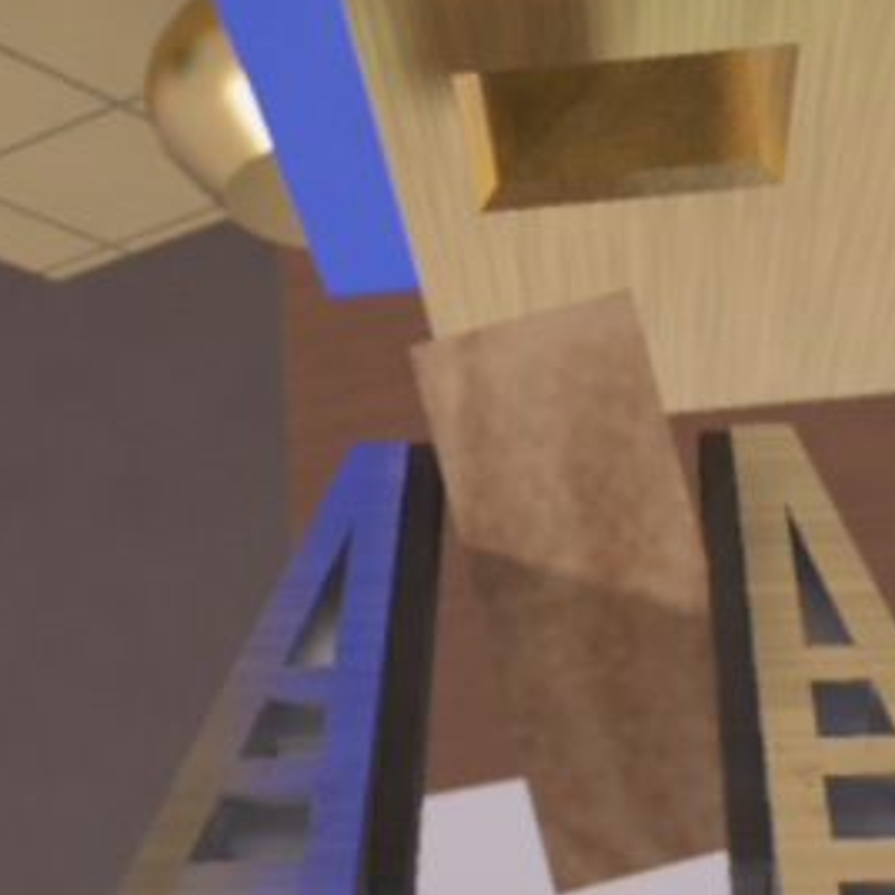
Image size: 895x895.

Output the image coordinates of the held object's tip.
[522, 333]
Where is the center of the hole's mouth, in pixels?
[628, 134]
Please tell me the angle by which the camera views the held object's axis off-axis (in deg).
82.0
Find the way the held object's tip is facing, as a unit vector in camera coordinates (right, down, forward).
[-0.26, -0.96, 0.07]
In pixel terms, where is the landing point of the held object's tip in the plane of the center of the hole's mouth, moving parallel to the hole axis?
[510, 181]
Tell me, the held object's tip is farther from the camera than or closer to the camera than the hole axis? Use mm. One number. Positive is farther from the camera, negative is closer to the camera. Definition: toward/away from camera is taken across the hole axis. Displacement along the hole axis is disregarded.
5.5
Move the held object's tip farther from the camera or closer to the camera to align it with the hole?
closer
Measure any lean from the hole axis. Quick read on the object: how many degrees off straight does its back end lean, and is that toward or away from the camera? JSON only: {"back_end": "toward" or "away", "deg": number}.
{"back_end": "away", "deg": 12.5}
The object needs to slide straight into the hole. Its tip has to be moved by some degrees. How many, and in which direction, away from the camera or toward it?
12.5 degrees, away from the camera.
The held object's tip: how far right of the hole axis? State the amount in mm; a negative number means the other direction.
-8.0
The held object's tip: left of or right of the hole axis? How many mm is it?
8.0 mm left
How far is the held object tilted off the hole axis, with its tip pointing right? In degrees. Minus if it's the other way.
-9.9
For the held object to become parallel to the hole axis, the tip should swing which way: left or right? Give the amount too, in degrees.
9.9° right
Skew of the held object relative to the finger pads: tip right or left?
left
